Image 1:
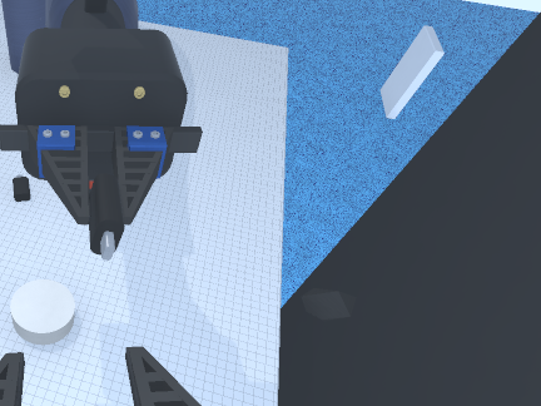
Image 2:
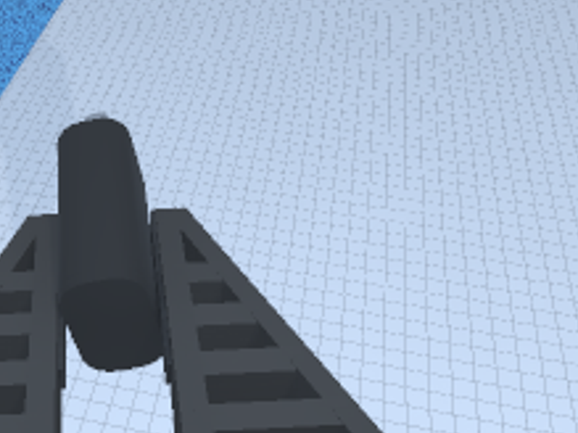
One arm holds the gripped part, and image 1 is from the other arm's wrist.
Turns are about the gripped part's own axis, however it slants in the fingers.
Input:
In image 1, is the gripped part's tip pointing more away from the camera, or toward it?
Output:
Toward
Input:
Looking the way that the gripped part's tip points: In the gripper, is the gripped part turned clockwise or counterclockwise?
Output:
Counterclockwise
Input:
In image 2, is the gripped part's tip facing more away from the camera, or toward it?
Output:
Away
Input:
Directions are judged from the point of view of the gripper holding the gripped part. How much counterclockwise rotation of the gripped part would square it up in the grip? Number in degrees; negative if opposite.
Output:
-12
